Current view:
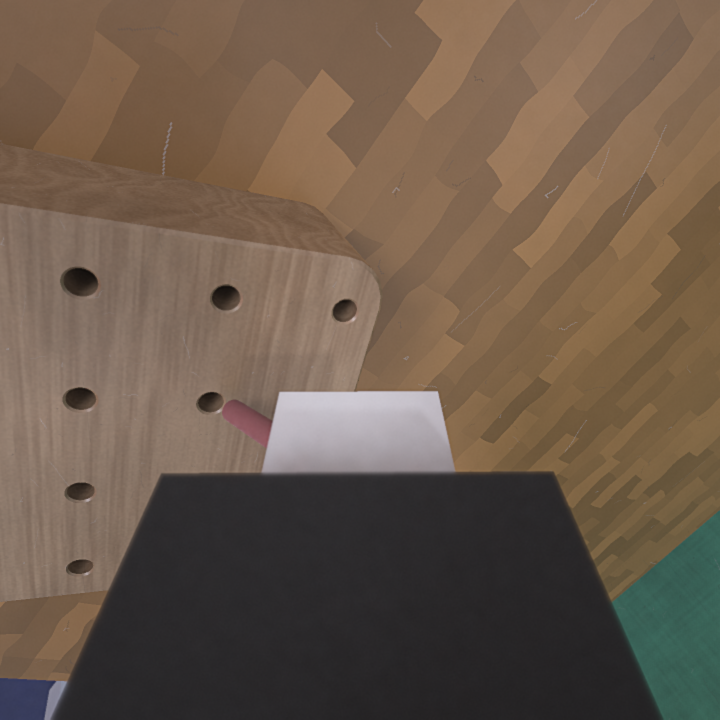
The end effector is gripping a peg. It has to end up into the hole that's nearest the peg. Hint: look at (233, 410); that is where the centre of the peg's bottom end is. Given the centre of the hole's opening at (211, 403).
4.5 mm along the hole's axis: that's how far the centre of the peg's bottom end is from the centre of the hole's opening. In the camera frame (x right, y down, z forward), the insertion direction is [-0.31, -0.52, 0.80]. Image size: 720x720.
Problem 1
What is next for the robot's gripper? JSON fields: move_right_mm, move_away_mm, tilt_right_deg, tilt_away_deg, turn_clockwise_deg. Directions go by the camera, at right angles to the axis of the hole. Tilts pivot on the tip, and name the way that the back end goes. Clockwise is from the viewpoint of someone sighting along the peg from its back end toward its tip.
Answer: {"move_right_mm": -4.6, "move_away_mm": 0.1, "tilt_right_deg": -21, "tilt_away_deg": 15, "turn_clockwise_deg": 0}
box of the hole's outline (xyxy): [198, 393, 224, 413]
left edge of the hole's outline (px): (198, 405)
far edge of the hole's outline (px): (212, 413)
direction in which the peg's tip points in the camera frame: [-0.63, -0.21, 0.75]
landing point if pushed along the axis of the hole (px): (230, 399)
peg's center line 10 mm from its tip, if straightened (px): (238, 438)
